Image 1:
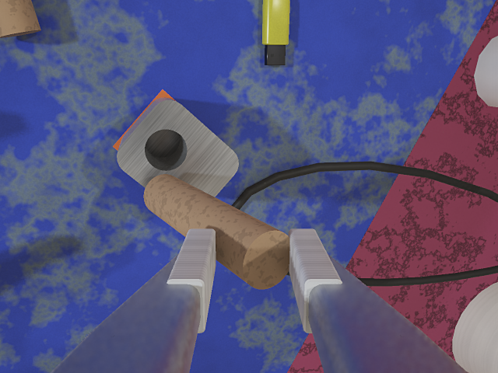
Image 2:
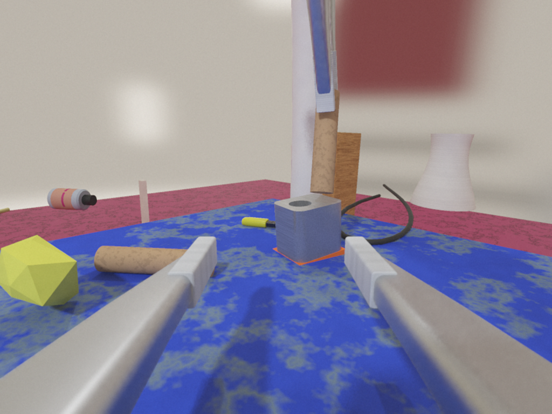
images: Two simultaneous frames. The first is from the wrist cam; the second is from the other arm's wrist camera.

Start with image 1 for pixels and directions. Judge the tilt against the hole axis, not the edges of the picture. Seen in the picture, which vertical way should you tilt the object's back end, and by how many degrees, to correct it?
Up, 2.1°
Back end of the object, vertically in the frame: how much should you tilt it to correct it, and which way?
2.1°, up
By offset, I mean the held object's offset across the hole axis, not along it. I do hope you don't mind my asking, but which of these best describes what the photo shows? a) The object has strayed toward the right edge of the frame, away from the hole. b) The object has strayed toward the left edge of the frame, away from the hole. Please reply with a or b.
b
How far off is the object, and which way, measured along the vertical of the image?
19.9 mm toward the bottom
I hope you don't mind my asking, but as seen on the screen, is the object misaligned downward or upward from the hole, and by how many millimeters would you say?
Downward, 19.9 mm
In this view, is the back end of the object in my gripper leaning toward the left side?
No
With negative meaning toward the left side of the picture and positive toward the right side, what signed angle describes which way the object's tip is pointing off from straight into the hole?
-19.4°
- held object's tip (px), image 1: (163, 194)
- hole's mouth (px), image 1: (166, 150)
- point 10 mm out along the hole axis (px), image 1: (167, 153)
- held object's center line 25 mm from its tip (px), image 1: (185, 208)
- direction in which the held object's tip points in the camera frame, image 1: [-0.54, -0.23, 0.81]
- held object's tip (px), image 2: (321, 192)
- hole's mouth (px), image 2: (300, 203)
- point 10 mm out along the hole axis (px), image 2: (299, 192)
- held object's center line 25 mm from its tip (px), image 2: (323, 164)
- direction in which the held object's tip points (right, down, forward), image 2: [-0.07, 1.00, -0.04]
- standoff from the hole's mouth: 0.0109 m
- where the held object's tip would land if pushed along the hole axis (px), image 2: (321, 204)
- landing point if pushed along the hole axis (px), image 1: (162, 189)
